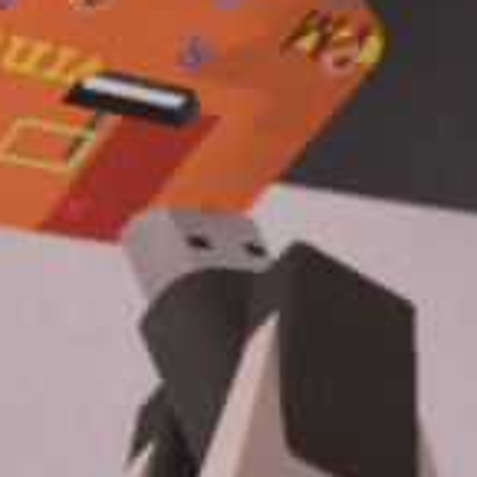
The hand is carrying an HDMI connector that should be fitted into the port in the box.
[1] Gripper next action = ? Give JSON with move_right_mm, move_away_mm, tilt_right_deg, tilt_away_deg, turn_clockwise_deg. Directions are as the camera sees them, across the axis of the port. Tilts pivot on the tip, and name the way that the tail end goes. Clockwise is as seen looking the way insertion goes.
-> {"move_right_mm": 0.1, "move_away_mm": 0.2, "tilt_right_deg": 0, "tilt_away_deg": 0, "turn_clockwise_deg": 0}

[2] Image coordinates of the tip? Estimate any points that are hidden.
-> (195, 225)

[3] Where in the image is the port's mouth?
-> (137, 98)

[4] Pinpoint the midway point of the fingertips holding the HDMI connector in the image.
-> (273, 360)

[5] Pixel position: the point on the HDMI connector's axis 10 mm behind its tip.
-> (238, 315)

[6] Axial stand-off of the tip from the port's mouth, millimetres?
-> 15.7 mm

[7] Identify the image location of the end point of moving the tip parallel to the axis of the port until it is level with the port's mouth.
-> (135, 97)
